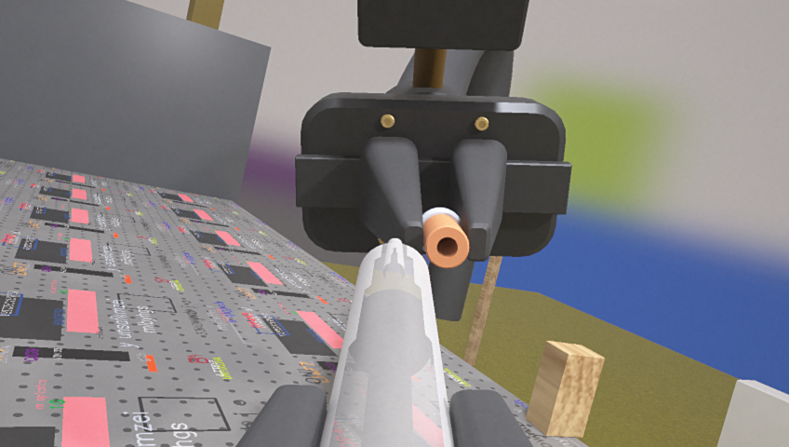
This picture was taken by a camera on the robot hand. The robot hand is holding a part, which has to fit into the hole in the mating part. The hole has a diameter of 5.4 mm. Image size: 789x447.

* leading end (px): (394, 245)
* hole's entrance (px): (447, 247)
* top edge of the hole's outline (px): (447, 237)
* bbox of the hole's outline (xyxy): [436, 237, 457, 257]
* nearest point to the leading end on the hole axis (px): (447, 247)
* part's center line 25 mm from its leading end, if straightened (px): (394, 266)
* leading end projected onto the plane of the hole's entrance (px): (394, 245)
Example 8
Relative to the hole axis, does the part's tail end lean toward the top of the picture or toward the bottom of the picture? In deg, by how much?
5 degrees down
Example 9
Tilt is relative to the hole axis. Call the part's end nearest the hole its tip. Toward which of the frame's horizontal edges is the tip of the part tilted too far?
Toward the top edge
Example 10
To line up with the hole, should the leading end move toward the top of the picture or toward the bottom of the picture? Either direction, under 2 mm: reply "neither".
neither
